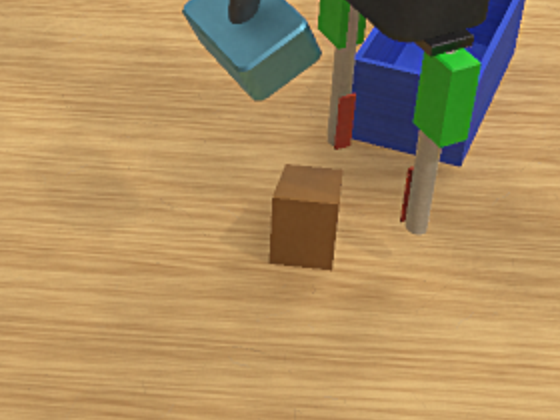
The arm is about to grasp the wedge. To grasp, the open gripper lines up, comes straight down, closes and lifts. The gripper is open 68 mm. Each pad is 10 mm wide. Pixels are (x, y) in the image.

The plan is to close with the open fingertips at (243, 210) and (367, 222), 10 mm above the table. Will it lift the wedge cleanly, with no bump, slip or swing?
Yes.
